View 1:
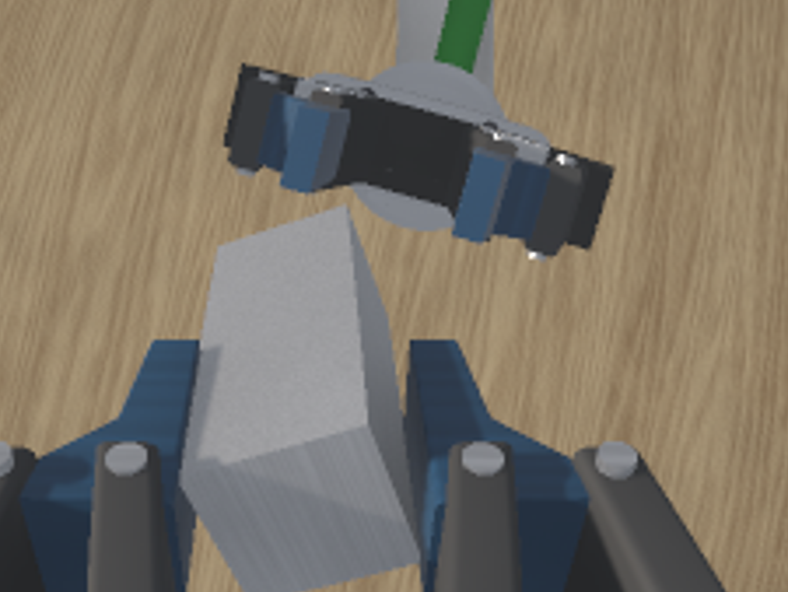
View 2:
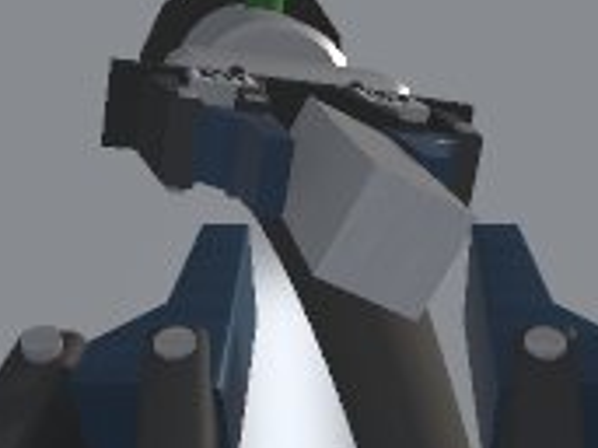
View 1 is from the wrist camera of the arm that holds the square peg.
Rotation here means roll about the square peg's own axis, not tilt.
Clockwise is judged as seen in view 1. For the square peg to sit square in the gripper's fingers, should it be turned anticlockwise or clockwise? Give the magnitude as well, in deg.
clockwise, 20°
